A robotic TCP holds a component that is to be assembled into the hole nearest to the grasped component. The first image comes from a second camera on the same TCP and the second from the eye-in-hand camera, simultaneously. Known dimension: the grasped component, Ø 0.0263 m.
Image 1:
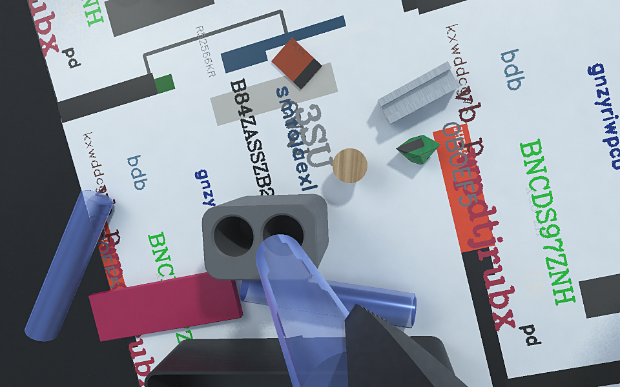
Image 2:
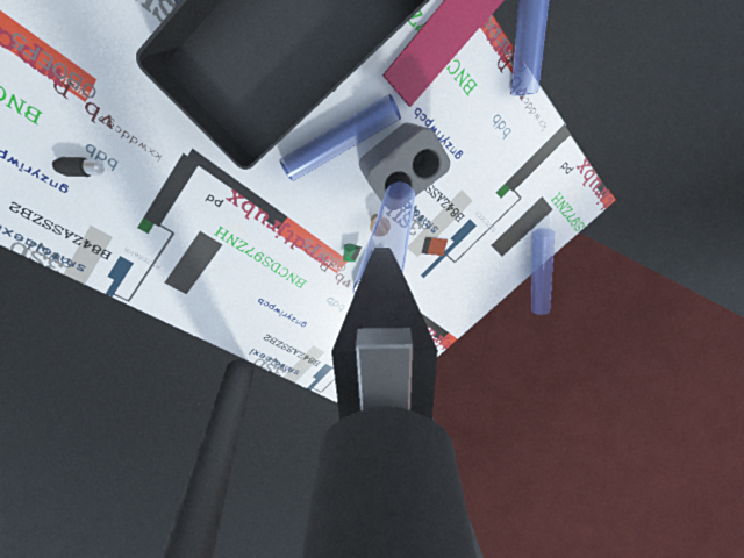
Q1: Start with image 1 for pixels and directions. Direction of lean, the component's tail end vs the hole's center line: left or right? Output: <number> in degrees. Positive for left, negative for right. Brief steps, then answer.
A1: Tip at (279, 257)
50 mm back along its center line: (294, 288)
If it were straight, that would be at (256, 283)
The difference has a component of 37.1 px right
At about 2.22 px/mm, that's 37.1 / 2.22 = 16.7 mm
Its tail end leans asin(16.7 / 50) = 20° that way, so its tip points left
Final answer: -20

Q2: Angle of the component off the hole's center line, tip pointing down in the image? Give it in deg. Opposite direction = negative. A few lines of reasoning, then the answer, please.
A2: Tip at (279, 257)
50 mm back along its center line: (294, 288)
If it were straight, that would be at (256, 283)
The difference has a component of 5.5 px down in the image
At about 2.2 px/mm, that's 5.5 / 2.2 = 2.5 mm
Its tail end leans asin(2.5 / 50) = 3° that way, so its tip points up in the image
Final answer: -3

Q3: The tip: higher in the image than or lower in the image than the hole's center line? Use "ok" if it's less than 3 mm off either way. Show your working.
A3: Tip at (279, 257), hole at (282, 236)
Gap along the axis ≈ 39.0 mm
Pushed straight in, it lands at (291, 242)
Its miss has a component of 6.5 px down in the image
Scale that way ≈ 1.54 px/mm
Offset = 6.5 / 1.54 = 4.2 mm
Final answer: lower
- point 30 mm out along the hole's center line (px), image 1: (272, 245)
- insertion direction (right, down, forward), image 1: [0.14, -0.10, 0.98]
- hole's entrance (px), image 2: (398, 185)
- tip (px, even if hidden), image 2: (400, 196)
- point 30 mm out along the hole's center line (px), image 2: (405, 193)
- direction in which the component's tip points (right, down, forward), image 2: [0.17, -0.60, 0.78]
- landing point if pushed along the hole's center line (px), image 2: (391, 185)
